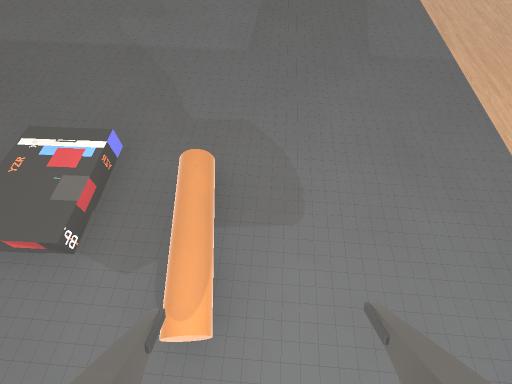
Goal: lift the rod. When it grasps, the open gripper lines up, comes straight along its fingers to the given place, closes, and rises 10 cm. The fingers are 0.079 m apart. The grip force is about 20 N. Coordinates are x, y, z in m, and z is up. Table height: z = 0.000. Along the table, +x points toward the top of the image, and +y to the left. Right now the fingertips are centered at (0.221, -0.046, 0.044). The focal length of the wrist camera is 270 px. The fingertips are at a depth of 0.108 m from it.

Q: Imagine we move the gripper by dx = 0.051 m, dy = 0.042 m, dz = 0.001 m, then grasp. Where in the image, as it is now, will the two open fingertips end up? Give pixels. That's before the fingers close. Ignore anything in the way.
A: (99, 200) and (258, 196)

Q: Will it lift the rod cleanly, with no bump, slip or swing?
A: No

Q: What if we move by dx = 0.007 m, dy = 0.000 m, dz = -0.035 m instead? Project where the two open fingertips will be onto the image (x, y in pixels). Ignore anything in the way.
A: (187, 310) and (338, 305)
